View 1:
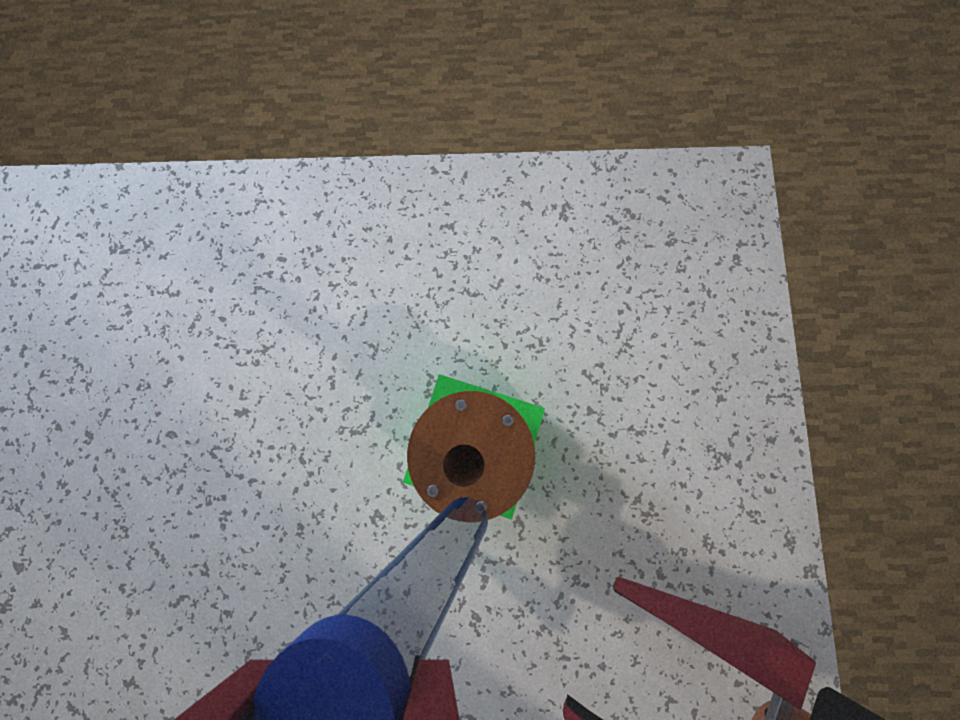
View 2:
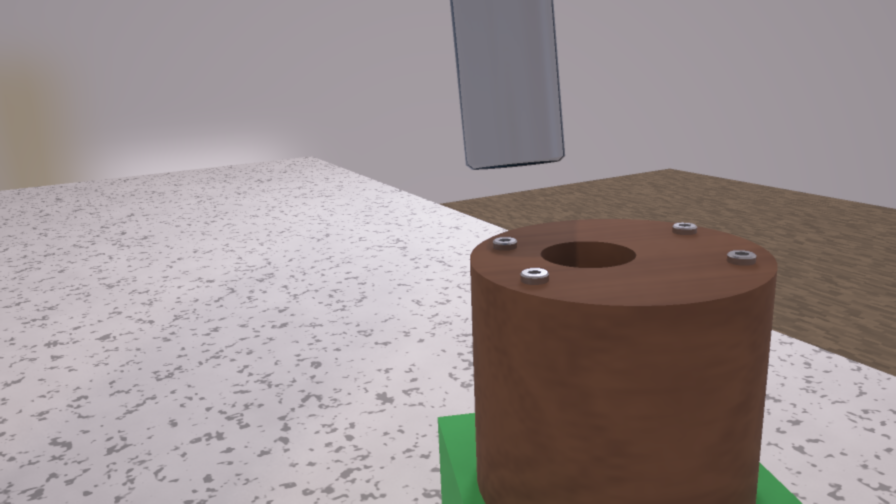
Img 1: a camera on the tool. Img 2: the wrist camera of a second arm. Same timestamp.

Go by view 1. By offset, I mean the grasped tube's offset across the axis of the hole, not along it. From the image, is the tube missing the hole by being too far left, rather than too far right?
No
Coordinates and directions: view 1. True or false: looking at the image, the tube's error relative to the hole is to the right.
True
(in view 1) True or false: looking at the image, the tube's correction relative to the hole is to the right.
False
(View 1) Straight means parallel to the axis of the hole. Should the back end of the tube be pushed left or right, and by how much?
Right, 8°
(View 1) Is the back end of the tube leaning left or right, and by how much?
Left, 8°
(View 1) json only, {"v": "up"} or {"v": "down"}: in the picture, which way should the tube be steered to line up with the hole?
{"v": "up"}
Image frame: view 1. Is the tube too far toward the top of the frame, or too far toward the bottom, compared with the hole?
Too far toward the bottom
